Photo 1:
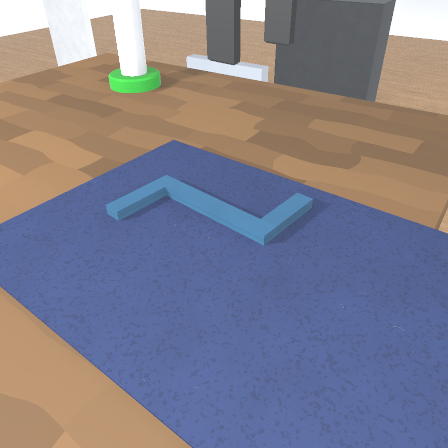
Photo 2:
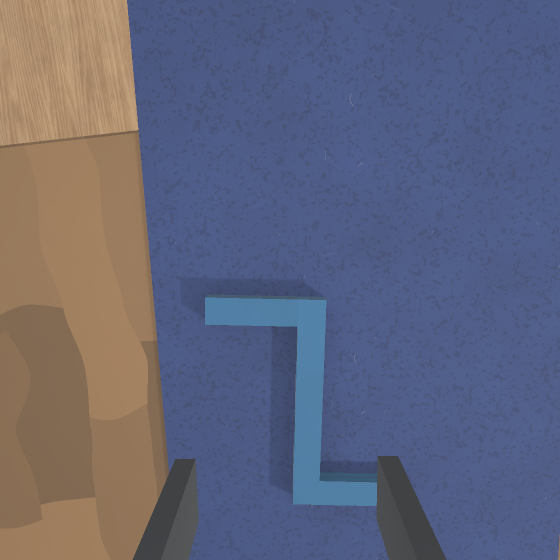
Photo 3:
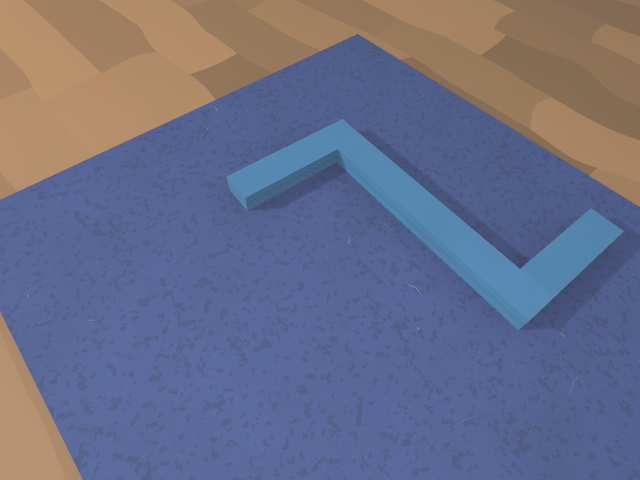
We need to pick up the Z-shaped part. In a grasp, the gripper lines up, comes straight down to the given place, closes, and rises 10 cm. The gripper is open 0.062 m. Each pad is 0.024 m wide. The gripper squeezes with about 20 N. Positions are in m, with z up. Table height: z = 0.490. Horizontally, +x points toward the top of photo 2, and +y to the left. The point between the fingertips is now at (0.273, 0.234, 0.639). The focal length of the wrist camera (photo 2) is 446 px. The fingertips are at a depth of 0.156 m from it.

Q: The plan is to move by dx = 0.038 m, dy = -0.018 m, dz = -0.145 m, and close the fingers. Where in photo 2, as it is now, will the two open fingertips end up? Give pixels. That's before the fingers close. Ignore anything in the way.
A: (264, 298) and (359, 296)

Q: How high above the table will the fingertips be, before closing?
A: 0.004 m

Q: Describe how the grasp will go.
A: A finger hits the Z-shaped part on the way in.

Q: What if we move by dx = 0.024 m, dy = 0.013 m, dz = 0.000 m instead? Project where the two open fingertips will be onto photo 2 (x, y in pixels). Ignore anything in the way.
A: (158, 423) and (341, 421)

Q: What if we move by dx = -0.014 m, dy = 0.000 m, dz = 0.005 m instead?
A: (195, 532) and (376, 530)

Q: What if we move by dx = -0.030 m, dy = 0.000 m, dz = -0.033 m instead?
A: (214, 502) and (357, 500)
